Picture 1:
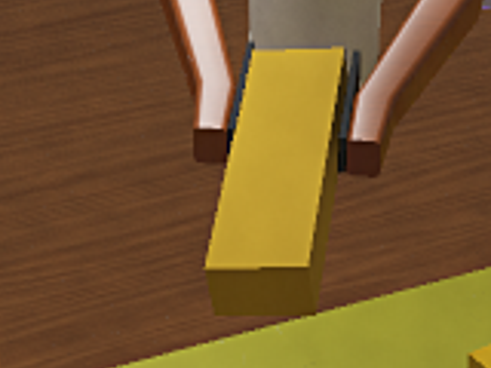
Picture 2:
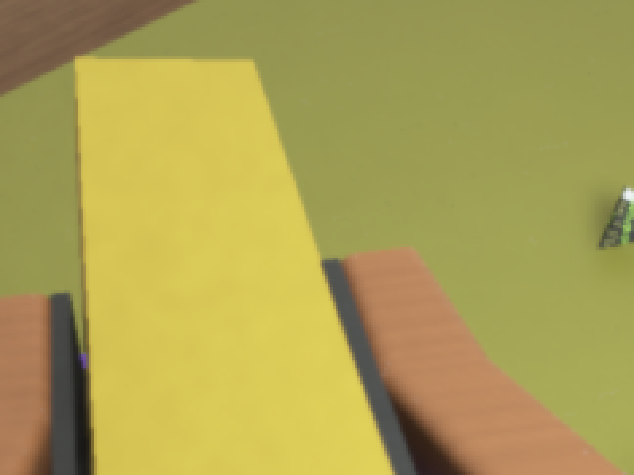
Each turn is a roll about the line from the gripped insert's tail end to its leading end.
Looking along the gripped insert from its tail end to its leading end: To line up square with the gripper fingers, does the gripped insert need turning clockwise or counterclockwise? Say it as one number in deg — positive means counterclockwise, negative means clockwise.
8
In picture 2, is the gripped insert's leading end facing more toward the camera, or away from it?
away
